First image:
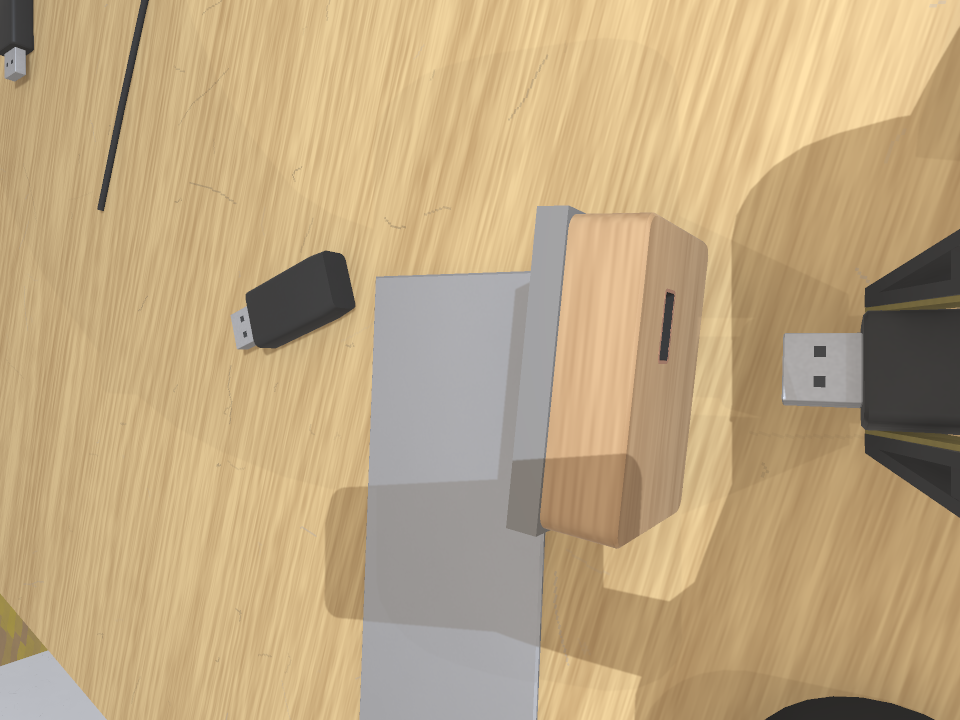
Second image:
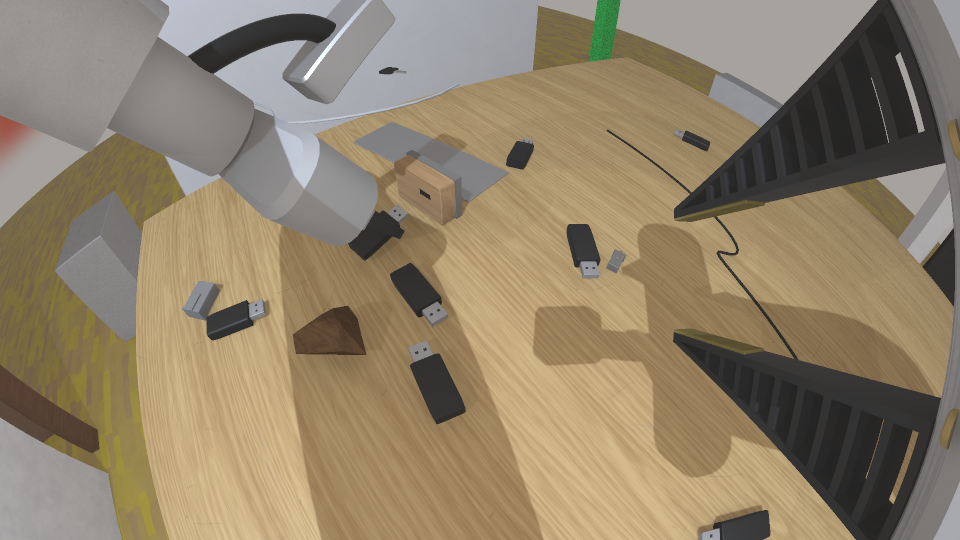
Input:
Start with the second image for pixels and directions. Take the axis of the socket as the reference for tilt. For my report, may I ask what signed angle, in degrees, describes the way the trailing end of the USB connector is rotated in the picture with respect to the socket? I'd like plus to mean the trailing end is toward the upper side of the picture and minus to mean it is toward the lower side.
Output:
-8°
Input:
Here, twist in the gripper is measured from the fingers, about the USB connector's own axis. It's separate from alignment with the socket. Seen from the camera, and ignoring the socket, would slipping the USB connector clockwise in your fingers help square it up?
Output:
No
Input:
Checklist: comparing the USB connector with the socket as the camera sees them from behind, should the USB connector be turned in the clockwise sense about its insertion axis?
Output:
No
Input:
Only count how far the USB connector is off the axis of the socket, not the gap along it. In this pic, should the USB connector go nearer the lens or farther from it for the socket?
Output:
Nearer
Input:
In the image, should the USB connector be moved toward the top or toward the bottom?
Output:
Top
